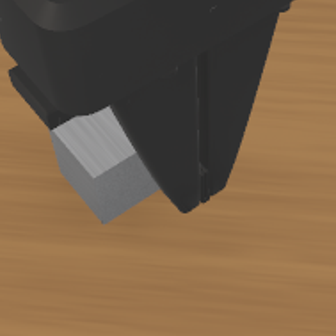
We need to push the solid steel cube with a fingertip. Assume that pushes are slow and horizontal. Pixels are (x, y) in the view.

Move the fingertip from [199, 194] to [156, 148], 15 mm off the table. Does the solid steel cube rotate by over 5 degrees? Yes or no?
Yes
